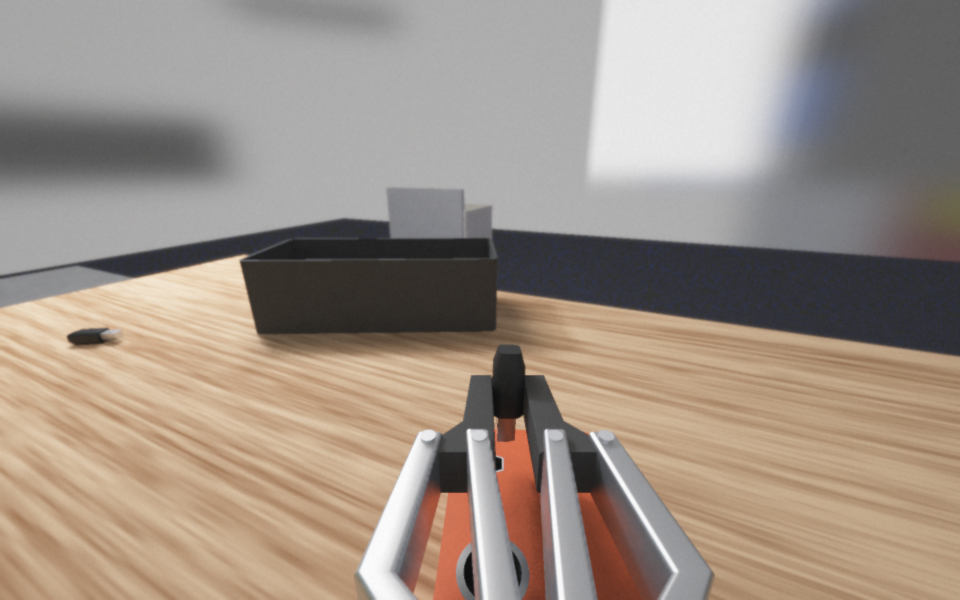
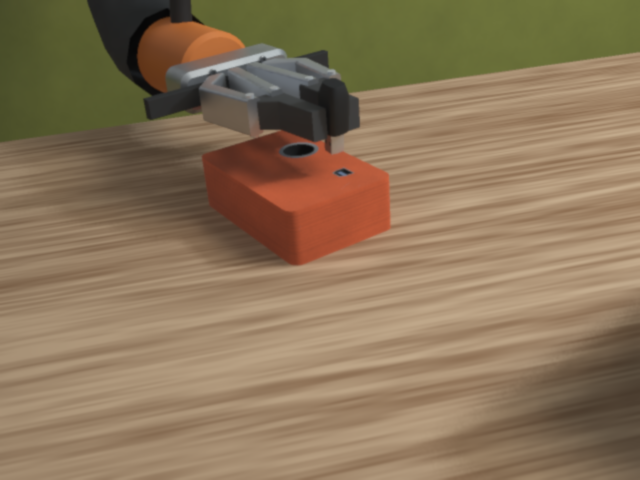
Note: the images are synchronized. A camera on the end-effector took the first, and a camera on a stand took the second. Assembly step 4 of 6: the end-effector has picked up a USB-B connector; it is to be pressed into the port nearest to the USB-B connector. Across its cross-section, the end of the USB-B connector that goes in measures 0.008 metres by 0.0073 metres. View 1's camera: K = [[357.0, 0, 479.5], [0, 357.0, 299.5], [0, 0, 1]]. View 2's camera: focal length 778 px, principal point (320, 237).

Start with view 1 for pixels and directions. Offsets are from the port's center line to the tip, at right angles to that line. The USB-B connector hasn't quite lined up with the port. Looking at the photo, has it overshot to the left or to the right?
It has overshot to the right.
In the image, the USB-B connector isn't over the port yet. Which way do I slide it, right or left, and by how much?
Left, 4.8 mm
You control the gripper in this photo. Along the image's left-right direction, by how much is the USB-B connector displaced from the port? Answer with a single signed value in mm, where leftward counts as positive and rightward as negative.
-4.8 mm
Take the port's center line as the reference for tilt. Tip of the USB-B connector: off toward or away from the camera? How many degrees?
Toward, 8.2°
